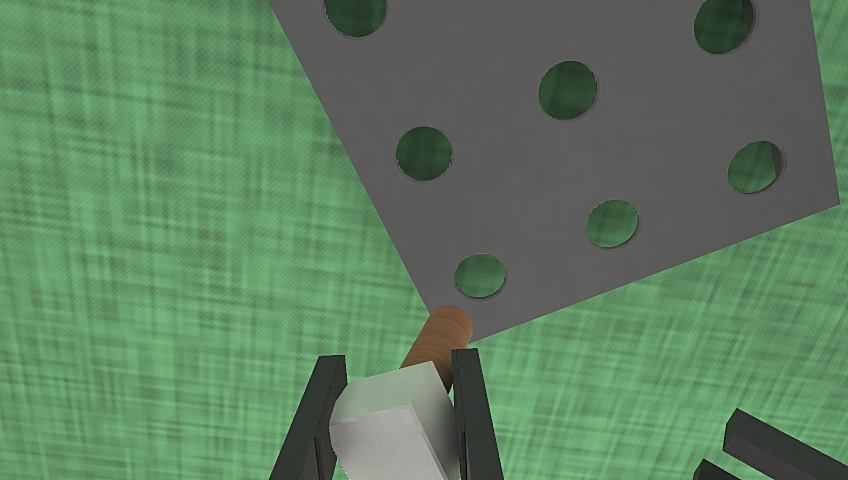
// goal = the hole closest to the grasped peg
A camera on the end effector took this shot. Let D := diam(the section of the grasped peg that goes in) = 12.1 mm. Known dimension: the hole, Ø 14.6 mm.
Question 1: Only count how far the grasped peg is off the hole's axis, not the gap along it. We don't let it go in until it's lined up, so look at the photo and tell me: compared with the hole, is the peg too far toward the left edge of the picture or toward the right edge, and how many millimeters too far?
Toward the left edge, 10 mm
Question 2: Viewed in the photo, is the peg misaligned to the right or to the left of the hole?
Left
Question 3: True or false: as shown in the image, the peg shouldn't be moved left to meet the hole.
True
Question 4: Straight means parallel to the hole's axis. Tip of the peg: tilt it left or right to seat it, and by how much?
Left by 15°
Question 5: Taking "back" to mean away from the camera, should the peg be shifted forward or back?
forward
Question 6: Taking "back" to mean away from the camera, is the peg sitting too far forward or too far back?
too far back
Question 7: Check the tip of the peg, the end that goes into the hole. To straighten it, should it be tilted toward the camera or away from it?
Toward the camera
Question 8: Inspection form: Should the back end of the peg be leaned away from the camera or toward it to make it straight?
The back end should be leaned 6° away from the camera.
